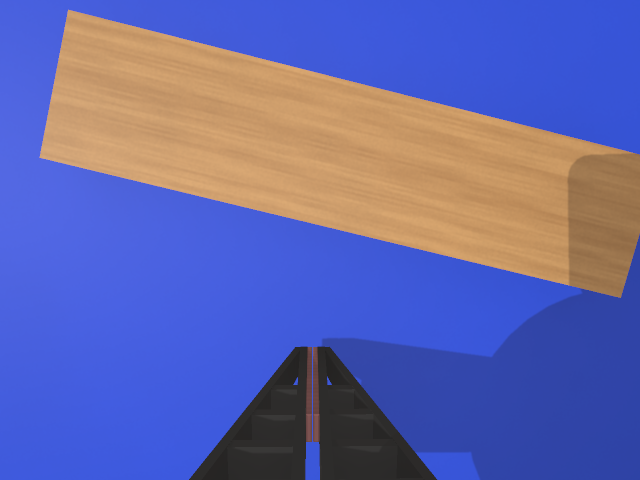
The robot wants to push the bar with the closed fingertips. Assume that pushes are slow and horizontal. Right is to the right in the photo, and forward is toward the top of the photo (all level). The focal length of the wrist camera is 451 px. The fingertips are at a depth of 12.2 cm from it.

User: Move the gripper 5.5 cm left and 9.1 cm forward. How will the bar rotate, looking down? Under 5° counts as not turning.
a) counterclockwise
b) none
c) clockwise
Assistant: c
